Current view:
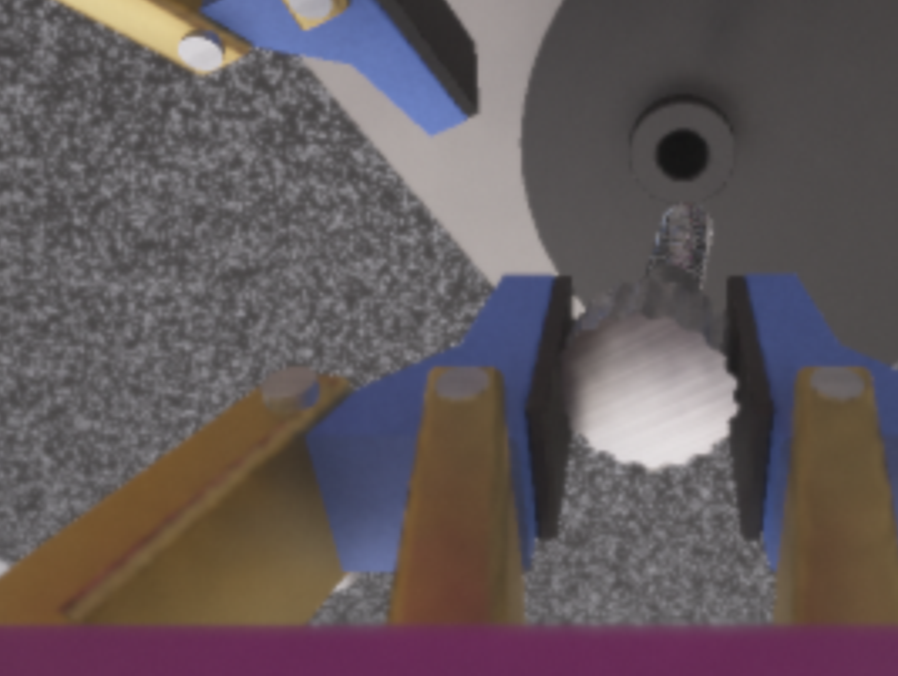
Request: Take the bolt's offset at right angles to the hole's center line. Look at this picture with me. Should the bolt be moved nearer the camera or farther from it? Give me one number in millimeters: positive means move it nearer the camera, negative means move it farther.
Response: +1.9 mm

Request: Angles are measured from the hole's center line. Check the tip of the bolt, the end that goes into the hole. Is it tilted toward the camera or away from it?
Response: Away from it

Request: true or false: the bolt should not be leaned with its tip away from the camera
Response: true

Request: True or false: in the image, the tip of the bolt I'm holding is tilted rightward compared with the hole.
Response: True

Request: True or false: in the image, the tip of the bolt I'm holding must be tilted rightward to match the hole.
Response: False

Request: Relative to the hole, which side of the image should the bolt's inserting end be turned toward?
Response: Left
